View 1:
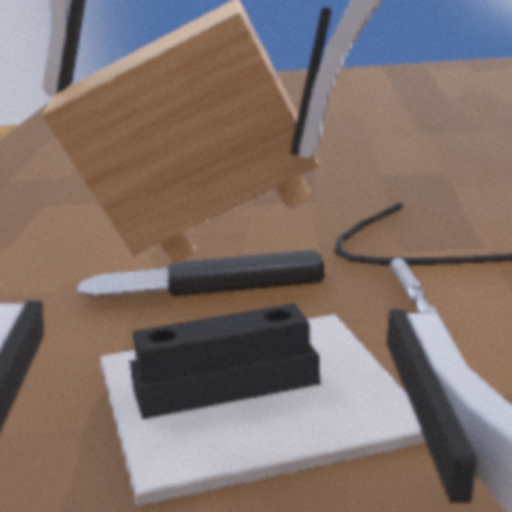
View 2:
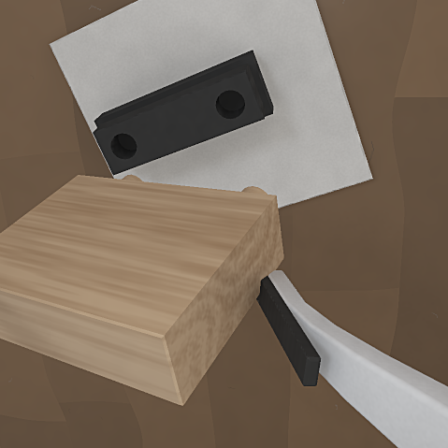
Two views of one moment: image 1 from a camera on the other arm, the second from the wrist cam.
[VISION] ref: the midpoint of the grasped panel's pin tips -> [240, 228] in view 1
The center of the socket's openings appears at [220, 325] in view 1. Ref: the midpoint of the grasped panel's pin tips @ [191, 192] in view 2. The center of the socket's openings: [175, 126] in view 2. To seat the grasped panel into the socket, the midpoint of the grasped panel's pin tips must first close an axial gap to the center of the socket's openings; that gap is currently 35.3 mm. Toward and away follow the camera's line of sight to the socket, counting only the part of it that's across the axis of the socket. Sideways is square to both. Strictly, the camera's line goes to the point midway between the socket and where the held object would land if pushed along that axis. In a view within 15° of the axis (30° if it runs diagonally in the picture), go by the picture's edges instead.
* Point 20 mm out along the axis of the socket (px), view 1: [215, 266]
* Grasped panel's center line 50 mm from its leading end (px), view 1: [155, 81]
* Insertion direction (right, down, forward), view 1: [0.06, 0.94, 0.33]
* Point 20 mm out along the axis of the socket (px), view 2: [164, 145]
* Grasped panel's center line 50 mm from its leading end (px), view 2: [75, 308]
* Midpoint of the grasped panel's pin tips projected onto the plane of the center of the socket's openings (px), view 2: [206, 151]
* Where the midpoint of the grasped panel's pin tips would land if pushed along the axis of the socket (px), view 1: [248, 337]
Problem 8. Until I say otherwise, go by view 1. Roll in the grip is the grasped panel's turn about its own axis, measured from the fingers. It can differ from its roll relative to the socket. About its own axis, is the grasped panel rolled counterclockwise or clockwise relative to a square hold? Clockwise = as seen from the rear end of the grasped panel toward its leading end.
Counterclockwise
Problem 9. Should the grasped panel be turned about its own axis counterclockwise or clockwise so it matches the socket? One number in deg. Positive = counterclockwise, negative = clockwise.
14.6
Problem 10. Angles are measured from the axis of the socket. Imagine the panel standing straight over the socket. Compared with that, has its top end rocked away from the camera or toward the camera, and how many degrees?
Toward the camera, 6.6 degrees.
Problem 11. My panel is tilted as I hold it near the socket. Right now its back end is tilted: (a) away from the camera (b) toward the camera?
b
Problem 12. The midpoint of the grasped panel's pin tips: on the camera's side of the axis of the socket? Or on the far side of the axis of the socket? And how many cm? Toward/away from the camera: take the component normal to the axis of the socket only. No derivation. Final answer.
Camera's side, 1.0 cm
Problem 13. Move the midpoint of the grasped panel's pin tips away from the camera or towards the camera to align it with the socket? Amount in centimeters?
Away, 1.0 cm
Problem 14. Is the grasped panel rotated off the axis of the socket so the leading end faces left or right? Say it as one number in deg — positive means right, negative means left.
23.5
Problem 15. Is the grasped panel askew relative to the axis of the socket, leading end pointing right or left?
Right
